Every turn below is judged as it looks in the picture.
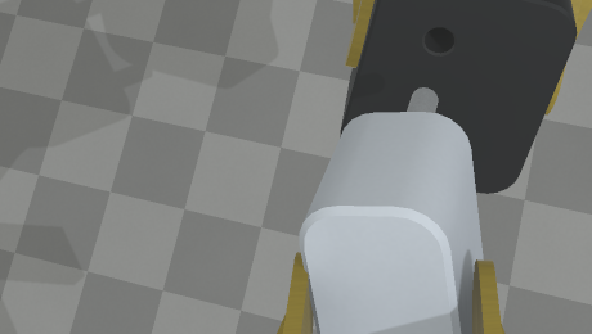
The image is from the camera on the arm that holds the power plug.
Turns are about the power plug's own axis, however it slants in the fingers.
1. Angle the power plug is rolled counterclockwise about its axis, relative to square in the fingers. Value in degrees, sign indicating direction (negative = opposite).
8.3
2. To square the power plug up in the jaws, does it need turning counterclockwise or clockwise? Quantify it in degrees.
Clockwise, 8.3°
